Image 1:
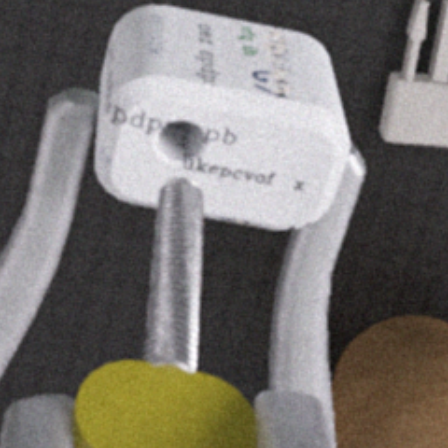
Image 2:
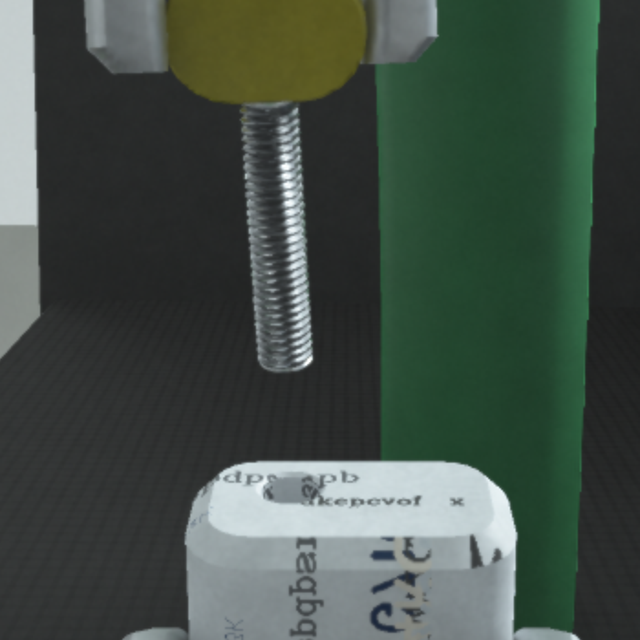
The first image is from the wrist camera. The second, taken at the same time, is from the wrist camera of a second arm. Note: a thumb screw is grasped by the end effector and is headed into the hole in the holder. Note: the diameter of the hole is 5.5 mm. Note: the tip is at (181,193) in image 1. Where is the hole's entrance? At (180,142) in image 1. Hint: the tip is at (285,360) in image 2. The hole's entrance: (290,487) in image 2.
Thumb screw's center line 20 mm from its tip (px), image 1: (171,337)
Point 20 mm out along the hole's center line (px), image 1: (184,248)
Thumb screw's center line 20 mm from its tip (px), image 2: (272,152)
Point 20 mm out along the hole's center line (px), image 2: (288,279)
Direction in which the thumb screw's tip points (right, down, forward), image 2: [0.04, 0.92, 0.39]
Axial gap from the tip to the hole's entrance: 12.0 mm
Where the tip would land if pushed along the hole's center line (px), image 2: (287,481)
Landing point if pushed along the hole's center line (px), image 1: (179,133)
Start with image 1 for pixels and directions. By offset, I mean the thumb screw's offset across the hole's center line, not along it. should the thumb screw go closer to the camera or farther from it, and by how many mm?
farther from the camera, 1.2 mm
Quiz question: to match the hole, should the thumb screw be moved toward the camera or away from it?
Away from it
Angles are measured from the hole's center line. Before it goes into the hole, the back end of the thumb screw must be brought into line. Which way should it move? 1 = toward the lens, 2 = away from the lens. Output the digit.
1
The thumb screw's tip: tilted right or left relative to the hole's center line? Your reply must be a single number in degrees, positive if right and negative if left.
4
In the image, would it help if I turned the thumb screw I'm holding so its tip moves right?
No
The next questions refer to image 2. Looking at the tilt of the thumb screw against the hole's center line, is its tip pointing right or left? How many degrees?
Right, 2°
